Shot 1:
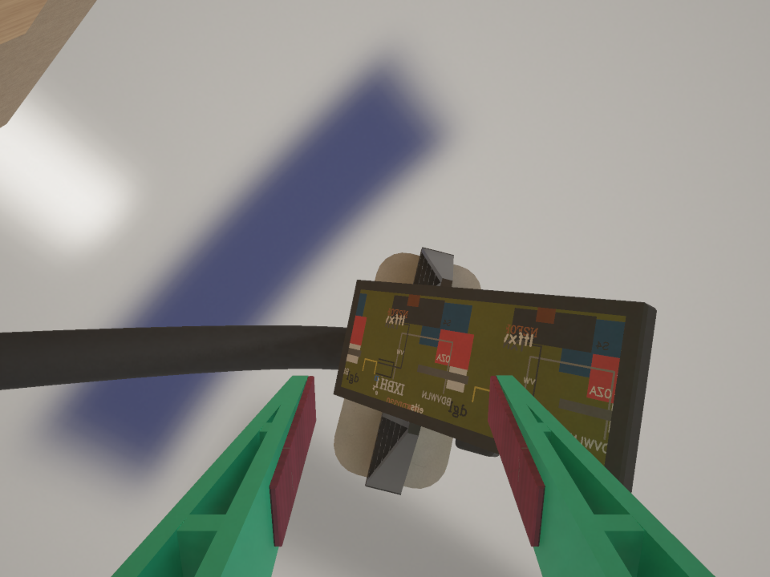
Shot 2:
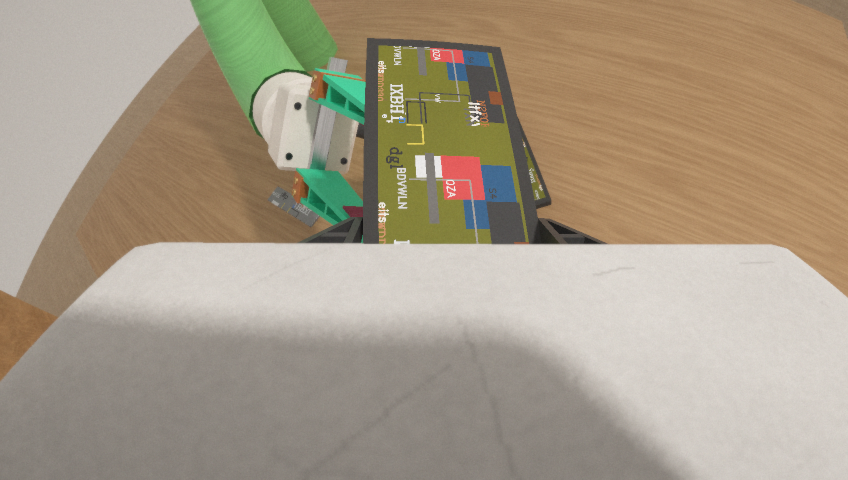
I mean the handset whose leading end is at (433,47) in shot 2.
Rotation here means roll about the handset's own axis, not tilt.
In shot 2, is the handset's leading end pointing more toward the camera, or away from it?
Away
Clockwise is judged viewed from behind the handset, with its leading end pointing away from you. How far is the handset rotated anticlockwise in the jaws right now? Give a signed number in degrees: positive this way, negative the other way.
-7
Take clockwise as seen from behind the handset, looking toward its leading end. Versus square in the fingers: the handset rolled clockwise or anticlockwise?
Clockwise
